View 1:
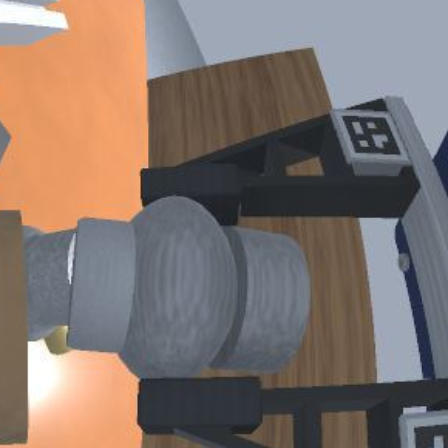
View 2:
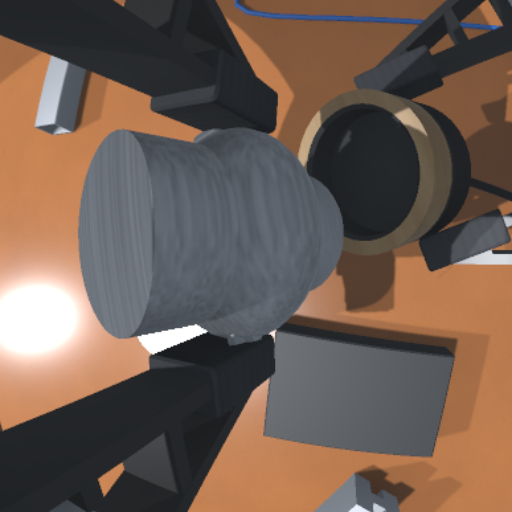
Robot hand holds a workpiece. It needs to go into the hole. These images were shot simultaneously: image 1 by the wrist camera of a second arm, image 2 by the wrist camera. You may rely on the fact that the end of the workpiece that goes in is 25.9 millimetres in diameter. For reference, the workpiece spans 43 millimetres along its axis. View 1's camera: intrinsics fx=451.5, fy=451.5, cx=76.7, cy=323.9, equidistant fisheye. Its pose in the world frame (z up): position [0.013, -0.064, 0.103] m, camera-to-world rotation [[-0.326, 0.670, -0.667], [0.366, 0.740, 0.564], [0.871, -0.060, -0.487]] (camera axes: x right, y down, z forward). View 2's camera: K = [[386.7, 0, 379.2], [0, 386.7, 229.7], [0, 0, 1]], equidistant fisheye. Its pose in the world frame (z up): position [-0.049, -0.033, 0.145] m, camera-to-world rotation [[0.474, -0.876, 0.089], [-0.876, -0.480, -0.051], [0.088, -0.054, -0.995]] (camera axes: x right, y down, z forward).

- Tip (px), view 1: [72, 282]
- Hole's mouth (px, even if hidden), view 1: [19, 327]
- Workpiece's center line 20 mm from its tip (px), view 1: [172, 292]
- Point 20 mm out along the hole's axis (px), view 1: [138, 323]
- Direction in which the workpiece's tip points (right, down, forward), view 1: [-1.00, -0.09, -0.04]
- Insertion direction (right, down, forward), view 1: [-0.98, 0.03, -0.17]
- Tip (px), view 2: [296, 233]
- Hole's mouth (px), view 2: [357, 172]
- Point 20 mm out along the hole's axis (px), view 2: [293, 175]
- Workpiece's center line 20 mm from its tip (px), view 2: [226, 233]
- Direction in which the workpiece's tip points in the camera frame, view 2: [0.46, 0.00, 0.89]
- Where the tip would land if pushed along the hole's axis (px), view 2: [328, 226]
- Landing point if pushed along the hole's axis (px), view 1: [15, 283]
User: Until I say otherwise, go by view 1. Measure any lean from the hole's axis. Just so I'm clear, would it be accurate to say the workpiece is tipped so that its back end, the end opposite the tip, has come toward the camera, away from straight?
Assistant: Yes
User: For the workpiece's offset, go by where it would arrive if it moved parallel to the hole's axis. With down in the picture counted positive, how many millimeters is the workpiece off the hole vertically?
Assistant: -7.6 mm
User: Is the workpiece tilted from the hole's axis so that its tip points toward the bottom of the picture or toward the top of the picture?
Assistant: Up
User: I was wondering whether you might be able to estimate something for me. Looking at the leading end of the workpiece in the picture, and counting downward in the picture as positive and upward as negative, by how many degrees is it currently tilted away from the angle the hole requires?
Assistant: -6.2°
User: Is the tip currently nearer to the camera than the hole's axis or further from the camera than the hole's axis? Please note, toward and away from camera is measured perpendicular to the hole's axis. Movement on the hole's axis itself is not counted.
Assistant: Further
